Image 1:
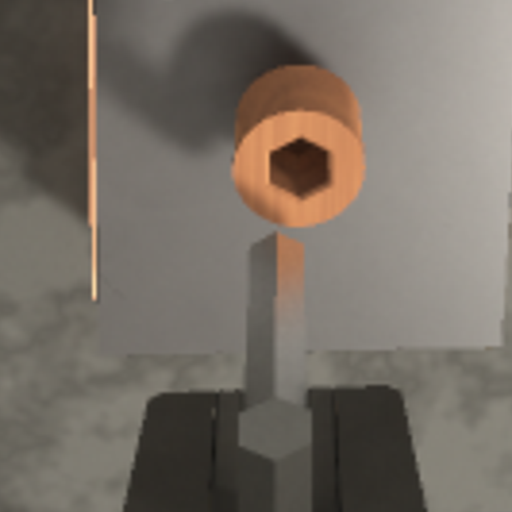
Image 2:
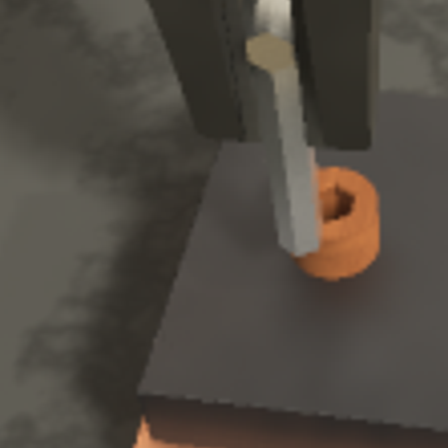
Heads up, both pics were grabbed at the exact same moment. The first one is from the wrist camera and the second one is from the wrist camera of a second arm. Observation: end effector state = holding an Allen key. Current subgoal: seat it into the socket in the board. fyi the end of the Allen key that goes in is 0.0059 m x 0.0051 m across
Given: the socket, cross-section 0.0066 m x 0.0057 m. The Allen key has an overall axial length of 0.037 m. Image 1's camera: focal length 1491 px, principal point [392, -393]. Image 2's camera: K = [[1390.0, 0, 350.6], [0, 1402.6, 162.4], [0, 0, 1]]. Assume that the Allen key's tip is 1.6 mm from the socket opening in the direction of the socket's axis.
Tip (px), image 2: [301, 240]
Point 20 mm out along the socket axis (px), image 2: [318, 91]
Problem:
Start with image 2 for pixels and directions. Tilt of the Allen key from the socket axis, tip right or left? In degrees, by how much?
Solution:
0°
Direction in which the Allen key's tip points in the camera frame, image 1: [-0.07, -0.24, 0.97]
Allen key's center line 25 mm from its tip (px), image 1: [275, 465]
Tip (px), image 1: [276, 256]
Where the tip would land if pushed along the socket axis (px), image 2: [302, 248]
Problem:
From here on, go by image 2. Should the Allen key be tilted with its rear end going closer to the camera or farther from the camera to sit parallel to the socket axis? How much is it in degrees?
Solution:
0°
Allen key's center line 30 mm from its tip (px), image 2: [279, 64]
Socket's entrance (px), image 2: [330, 202]
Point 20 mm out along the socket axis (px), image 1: [301, 316]
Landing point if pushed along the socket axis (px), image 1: [276, 245]
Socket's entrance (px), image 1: [299, 169]
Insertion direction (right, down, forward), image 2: [0.06, 0.69, 0.72]
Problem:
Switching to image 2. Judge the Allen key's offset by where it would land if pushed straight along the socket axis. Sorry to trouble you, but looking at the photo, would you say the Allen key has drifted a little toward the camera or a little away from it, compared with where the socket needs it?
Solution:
toward
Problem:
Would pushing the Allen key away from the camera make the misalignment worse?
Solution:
No
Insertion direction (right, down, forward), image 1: [-0.07, -0.24, 0.97]
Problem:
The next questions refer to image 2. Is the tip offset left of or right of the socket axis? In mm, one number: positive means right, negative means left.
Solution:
-4
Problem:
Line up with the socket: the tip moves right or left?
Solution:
Right
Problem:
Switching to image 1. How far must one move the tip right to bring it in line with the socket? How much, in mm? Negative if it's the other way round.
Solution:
2
